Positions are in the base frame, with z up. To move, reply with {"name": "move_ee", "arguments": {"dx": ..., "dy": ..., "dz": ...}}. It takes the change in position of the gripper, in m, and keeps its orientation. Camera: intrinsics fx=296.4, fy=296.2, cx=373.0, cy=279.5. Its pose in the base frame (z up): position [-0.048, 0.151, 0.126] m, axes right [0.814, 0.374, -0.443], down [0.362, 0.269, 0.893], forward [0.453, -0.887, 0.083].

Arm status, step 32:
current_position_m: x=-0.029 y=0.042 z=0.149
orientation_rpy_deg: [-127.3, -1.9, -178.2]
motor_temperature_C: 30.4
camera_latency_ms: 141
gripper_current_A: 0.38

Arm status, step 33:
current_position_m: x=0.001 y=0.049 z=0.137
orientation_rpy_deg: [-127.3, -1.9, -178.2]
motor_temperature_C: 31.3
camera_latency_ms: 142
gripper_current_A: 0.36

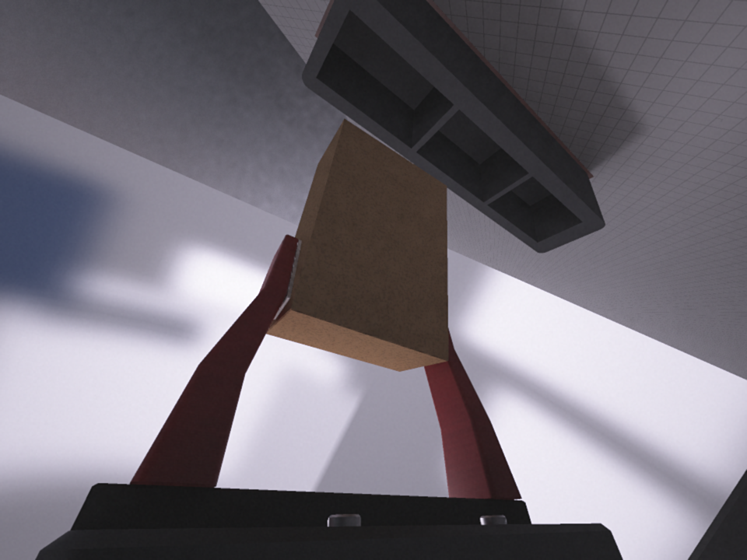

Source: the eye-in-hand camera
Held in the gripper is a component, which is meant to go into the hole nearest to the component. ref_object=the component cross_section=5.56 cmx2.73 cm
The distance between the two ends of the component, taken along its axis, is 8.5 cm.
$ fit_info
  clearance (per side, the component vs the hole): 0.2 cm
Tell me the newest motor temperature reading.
31.3 C

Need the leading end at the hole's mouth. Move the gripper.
{"name": "move_ee", "arguments": {"dx": -0.013, "dy": -0.011, "dz": -0.037}}

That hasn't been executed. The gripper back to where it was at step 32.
{"name": "move_ee", "arguments": {"dx": -0.030, "dy": -0.007, "dz": 0.012}}
